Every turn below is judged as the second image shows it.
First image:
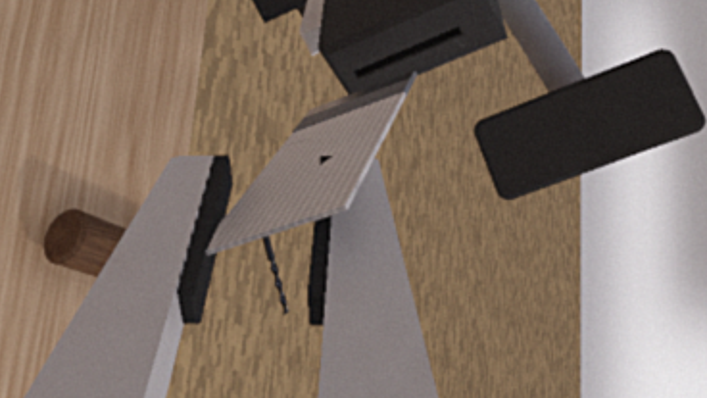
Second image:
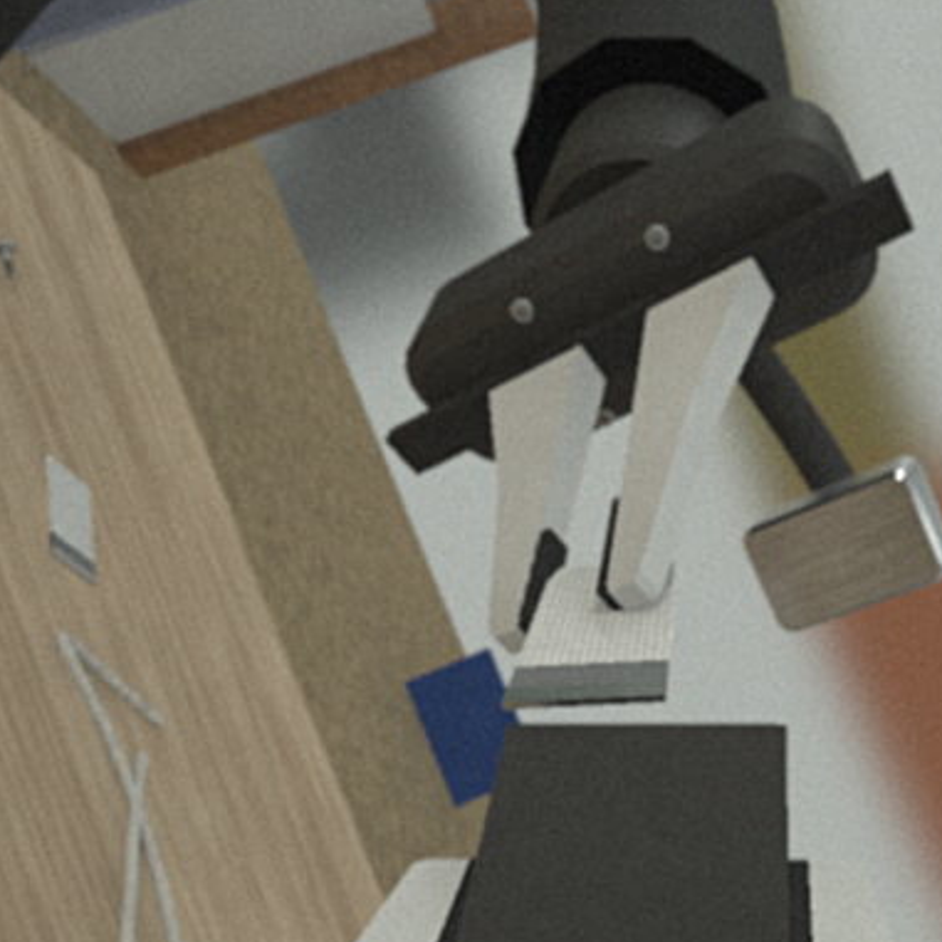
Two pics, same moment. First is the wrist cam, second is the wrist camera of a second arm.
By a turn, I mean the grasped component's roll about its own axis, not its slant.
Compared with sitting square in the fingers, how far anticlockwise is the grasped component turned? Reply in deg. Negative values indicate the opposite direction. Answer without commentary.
-25
